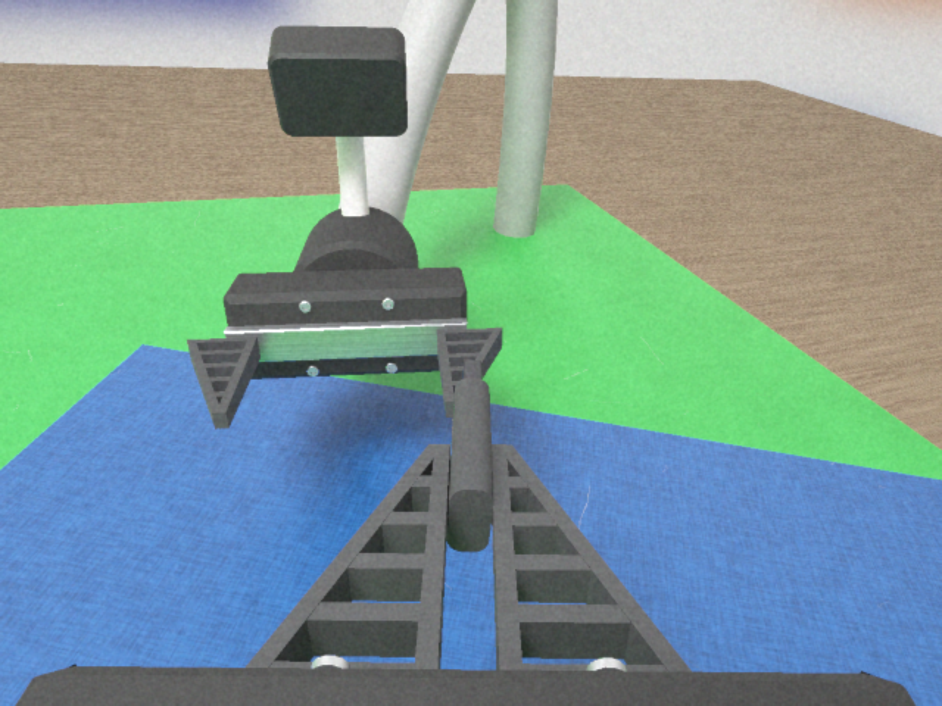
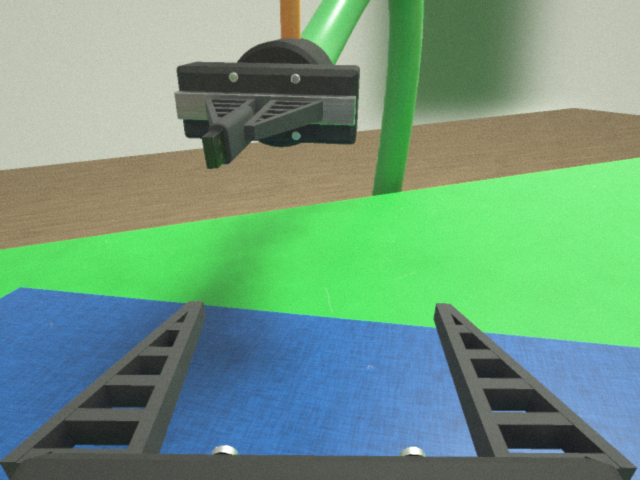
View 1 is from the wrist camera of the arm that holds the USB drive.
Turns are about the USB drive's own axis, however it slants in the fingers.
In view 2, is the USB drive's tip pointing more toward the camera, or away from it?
Toward
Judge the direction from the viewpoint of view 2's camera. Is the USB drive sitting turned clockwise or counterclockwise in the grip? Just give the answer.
Counterclockwise
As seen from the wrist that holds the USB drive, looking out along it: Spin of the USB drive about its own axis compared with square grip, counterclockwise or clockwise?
Clockwise
